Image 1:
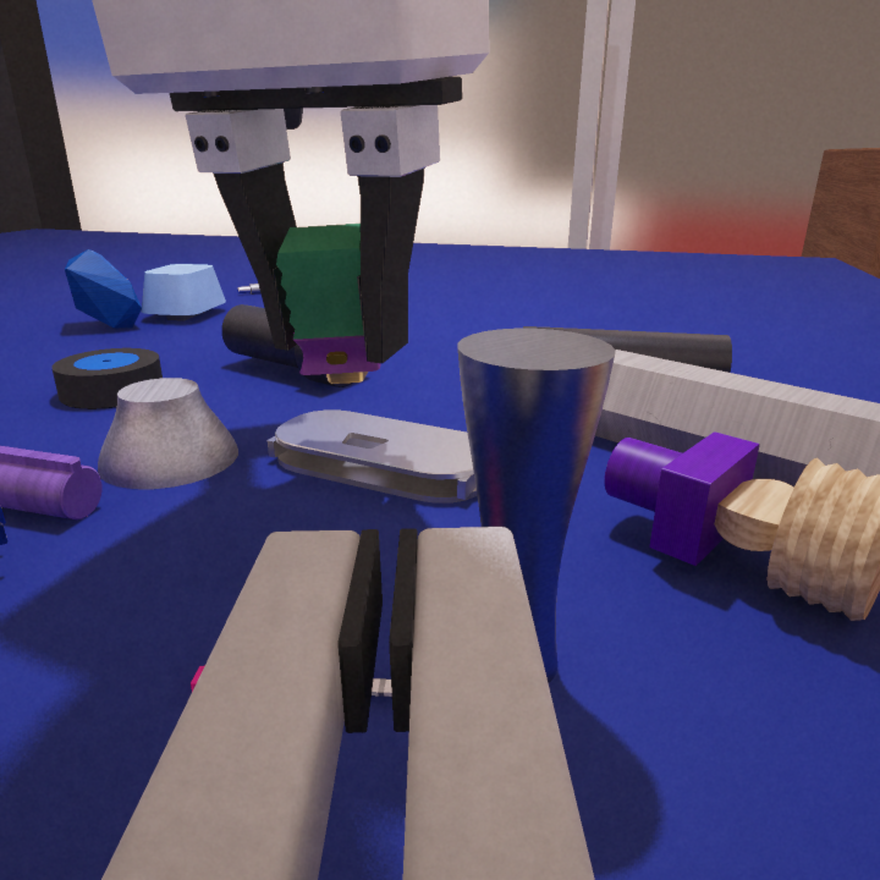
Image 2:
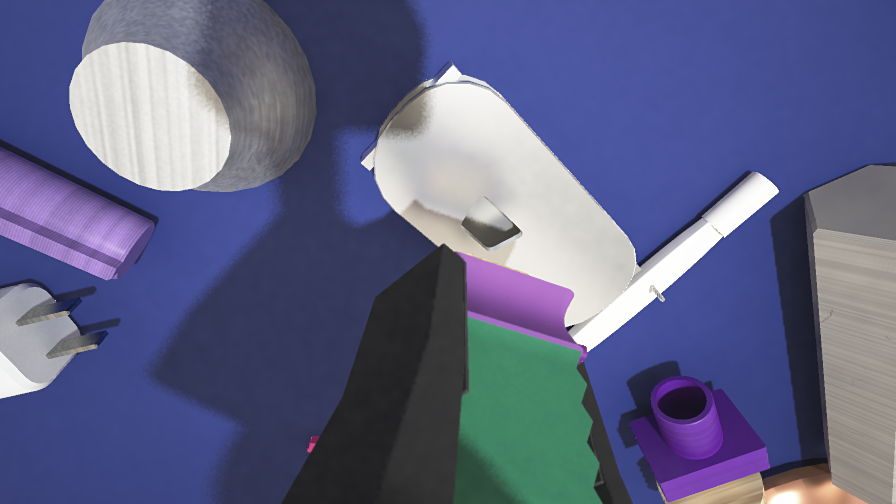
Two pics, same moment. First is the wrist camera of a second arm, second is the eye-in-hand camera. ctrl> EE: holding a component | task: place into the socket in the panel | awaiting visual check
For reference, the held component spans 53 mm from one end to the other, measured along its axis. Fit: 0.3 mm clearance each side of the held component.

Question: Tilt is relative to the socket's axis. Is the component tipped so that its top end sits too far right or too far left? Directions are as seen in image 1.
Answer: left
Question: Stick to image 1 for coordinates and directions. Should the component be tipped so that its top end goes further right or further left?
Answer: right
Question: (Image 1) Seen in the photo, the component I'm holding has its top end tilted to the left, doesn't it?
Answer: Yes
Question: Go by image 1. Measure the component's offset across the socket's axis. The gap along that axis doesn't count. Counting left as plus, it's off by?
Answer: 4.7 mm
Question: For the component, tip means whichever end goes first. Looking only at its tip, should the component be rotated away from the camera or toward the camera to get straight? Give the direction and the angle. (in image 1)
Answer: Toward the camera, 15°
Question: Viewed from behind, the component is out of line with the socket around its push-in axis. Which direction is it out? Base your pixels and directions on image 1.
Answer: Counterclockwise
